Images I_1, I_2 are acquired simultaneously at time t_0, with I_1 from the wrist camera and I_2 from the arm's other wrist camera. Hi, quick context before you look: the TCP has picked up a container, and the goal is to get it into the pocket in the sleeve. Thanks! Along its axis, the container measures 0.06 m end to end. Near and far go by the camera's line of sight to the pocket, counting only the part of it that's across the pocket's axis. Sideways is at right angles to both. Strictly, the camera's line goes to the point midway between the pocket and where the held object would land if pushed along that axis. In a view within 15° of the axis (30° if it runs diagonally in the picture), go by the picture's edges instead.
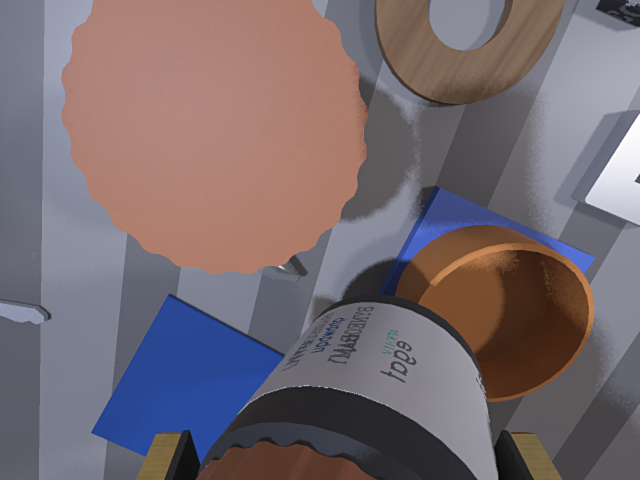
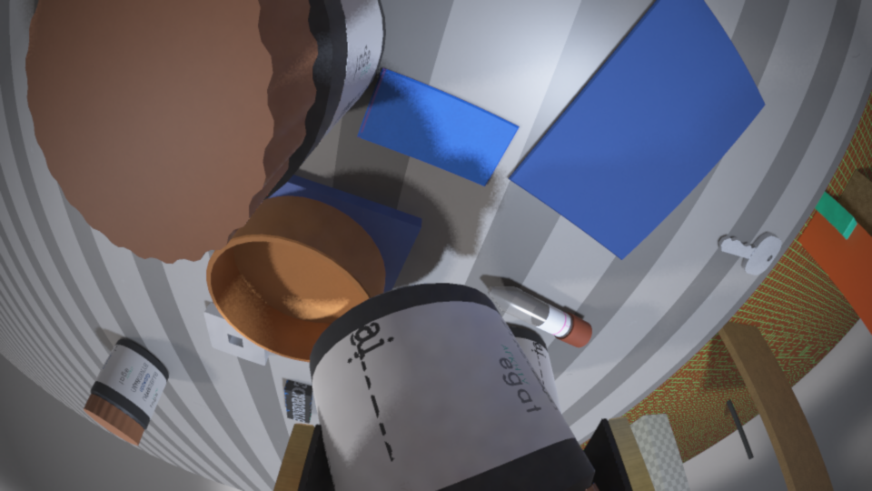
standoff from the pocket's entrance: 13.9 mm
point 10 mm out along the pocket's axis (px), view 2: x=276, y=337
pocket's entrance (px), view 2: x=286, y=311
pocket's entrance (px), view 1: x=500, y=330

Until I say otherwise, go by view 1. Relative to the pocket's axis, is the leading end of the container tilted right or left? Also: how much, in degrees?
15.8 deg right

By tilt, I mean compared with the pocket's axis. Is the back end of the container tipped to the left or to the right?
left
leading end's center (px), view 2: x=405, y=346
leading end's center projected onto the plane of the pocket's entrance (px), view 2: x=409, y=305

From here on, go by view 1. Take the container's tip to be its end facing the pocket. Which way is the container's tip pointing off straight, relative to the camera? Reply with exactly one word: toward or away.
away

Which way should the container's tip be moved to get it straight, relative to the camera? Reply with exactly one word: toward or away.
toward
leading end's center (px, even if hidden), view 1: x=385, y=373

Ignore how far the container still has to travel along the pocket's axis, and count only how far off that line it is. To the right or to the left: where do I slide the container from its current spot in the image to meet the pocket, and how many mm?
To the right, 34.2 mm

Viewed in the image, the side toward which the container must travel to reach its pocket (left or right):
Right
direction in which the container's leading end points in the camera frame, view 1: [0.36, -0.24, 0.90]
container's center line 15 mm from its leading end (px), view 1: x=373, y=413
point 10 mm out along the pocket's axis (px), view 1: x=519, y=351
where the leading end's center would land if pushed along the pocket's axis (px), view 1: x=376, y=342
